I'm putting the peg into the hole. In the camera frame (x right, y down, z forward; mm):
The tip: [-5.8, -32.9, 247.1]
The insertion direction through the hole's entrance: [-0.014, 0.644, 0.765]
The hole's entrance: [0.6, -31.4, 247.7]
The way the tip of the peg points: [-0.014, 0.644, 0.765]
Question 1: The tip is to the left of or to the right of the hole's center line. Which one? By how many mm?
Left, 6.5 mm
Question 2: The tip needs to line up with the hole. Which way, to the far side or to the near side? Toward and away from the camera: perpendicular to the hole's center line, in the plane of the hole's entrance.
Near side
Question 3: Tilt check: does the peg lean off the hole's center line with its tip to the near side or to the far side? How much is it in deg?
0°
